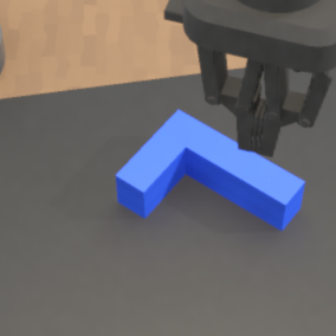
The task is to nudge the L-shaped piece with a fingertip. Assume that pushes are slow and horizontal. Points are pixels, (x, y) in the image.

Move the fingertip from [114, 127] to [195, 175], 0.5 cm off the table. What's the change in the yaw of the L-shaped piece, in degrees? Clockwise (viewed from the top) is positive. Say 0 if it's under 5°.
0
